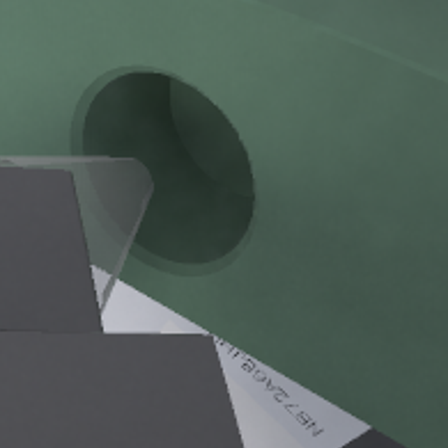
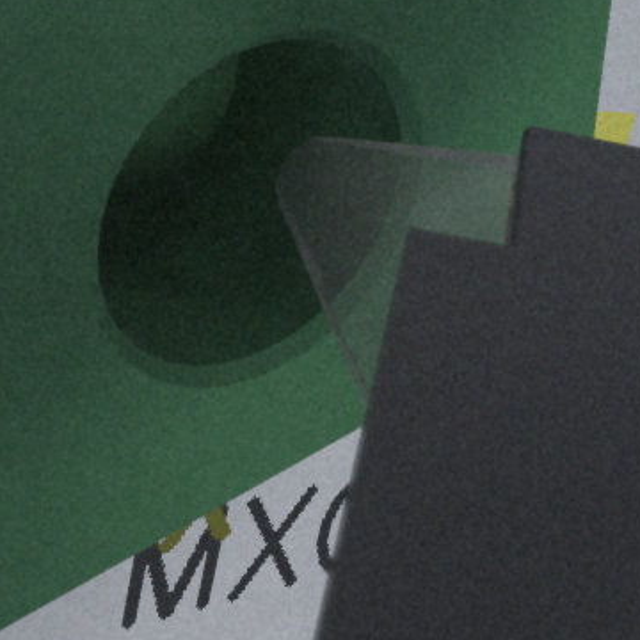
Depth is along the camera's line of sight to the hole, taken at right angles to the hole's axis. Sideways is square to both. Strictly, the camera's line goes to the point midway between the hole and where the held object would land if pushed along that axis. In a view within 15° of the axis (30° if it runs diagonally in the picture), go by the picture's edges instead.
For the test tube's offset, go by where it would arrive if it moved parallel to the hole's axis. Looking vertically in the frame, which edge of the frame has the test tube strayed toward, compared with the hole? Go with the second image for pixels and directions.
The top edge
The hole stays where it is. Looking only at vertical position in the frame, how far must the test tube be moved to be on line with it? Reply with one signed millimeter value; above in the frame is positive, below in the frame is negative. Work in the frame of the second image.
-4.8 mm
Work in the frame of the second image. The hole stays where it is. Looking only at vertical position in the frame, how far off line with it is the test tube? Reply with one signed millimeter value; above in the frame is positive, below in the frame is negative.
+4.8 mm
